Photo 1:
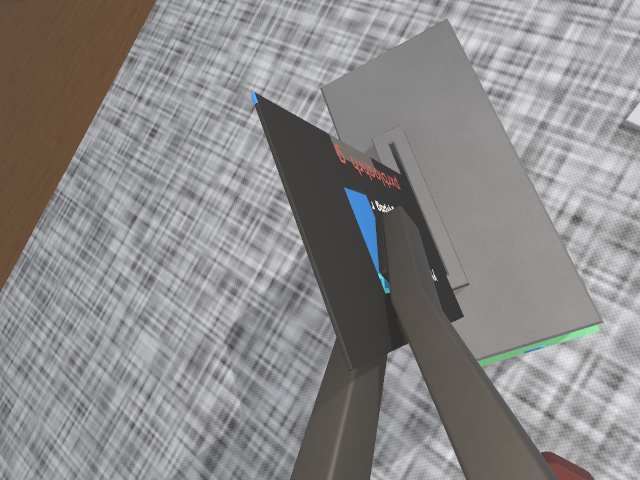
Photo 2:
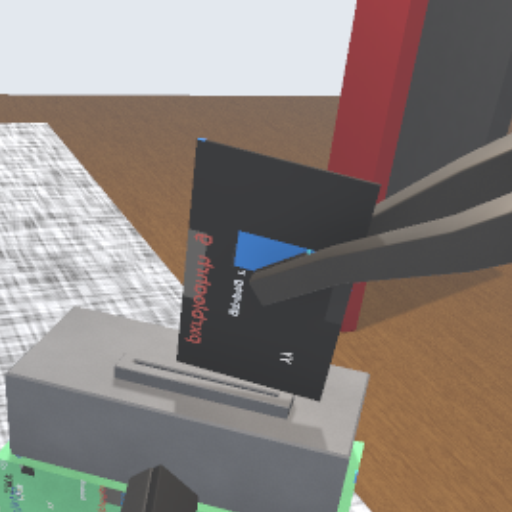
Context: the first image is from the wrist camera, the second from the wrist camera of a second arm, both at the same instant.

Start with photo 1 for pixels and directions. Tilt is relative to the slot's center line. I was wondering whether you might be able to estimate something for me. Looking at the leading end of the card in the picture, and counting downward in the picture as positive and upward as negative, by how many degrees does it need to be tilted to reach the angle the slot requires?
+7°
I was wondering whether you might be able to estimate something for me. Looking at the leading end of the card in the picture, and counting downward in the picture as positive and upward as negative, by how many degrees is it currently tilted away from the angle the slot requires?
-7°
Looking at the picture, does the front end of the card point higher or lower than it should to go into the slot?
higher
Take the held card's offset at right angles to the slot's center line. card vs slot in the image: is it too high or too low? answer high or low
low
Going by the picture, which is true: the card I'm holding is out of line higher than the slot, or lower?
lower
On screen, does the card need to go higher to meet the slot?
Yes
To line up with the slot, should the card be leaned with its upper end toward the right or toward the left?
Its upper end should be leaned toward the right.
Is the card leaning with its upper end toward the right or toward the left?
Its upper end is leaning toward the left.
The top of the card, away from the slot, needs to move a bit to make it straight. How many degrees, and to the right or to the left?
8° to the right
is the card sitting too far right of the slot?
yes
